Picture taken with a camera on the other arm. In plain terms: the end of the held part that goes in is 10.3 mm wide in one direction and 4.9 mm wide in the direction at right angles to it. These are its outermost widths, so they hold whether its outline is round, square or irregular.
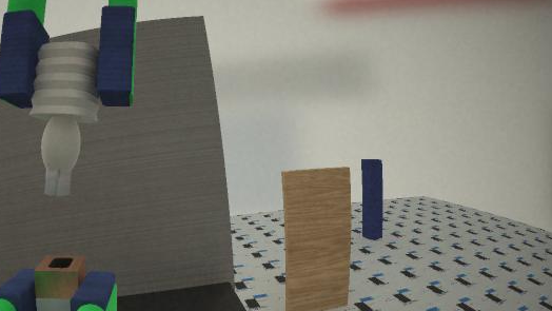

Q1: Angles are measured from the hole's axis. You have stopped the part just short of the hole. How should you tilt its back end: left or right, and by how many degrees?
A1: Left, 4.1°
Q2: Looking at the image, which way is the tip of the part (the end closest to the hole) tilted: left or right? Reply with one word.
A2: left
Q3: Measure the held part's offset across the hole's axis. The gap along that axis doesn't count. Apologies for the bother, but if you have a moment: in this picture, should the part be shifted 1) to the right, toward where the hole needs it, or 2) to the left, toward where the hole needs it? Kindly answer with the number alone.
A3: 1
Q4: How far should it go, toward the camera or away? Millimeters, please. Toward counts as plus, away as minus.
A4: +2.7 mm
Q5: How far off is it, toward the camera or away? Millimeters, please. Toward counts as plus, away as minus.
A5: -2.7 mm
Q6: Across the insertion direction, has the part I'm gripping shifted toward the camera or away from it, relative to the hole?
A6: It has shifted away from the camera.
